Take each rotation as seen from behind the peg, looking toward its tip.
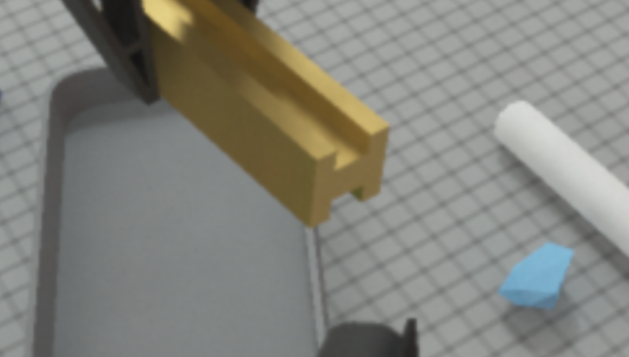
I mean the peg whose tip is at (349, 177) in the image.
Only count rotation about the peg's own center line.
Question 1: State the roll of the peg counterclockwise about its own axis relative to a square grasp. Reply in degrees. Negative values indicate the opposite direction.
9

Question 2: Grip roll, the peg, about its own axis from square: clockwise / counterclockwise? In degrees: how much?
9° counterclockwise
